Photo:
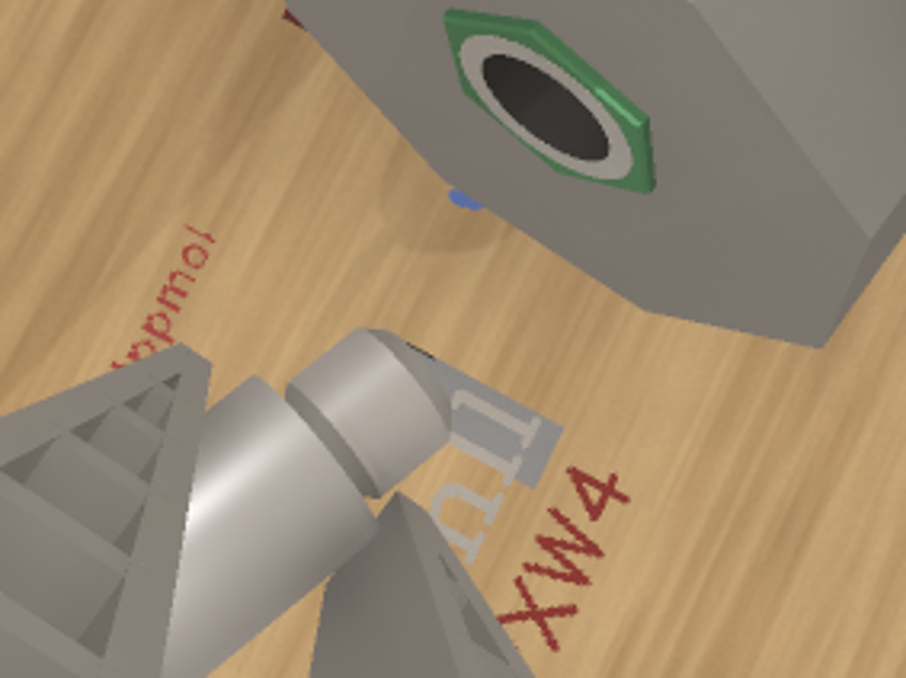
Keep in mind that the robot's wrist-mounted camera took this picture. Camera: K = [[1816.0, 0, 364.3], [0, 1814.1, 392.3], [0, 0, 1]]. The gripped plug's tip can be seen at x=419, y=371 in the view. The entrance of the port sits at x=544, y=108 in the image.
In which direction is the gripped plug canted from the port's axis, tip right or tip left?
right
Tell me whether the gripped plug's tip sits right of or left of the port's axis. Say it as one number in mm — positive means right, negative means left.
6.4
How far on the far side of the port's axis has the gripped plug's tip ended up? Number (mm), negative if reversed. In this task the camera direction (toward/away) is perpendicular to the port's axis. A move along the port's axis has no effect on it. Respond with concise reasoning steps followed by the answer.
Tip at x=419, y=371, port at x=544, y=108
Gap along the axis ≈ 26.4 mm
Pushed straight in, it lands at x=565, y=182
Its miss has a component of 45.6 px away from the camera
Scale that way ≈ 3.47 px/mm
Offset = 45.6 / 3.47 = 13.1 mm
Answer: 13.1
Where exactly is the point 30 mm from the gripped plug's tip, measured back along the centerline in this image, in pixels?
x=194, y=552
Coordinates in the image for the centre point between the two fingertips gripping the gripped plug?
x=269, y=475
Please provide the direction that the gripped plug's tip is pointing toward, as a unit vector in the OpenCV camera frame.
[0.77, -0.62, 0.16]
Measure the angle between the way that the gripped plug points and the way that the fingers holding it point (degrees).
72°
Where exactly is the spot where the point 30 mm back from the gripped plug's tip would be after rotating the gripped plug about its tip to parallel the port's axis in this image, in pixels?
x=242, y=599
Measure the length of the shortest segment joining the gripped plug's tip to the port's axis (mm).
14.6 mm
